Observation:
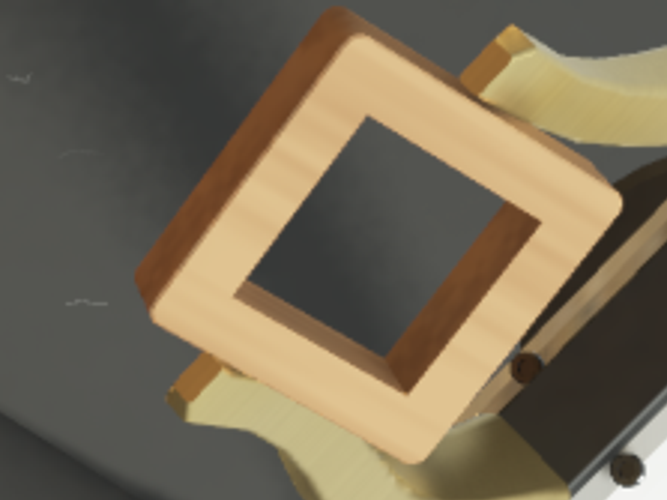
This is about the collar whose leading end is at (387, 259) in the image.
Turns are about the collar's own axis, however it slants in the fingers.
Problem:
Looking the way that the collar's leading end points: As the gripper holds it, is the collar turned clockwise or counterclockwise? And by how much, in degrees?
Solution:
Clockwise, 6°

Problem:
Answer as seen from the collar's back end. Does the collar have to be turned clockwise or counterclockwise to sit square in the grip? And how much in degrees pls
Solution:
Counterclockwise, 6°

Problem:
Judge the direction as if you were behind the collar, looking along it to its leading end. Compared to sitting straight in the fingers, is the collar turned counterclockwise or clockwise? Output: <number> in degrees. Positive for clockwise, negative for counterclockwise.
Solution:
6

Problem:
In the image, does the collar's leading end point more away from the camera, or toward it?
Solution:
Toward
